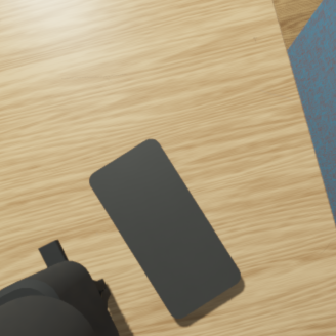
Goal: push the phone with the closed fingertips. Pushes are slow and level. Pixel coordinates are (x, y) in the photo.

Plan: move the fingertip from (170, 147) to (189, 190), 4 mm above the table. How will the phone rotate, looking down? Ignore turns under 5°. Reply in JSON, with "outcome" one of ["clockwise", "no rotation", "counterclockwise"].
{"outcome": "no rotation"}
